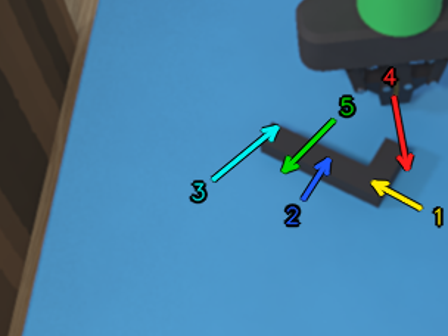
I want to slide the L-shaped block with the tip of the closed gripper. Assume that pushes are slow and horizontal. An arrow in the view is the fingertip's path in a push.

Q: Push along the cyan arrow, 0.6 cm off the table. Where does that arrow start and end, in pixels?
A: From (213, 179) to (276, 127)

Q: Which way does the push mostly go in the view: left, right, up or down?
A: right

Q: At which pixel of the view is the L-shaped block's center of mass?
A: (338, 164)

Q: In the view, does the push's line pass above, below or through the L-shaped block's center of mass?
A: Above it

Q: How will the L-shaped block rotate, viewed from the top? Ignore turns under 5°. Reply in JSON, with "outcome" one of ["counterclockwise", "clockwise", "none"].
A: {"outcome": "clockwise"}
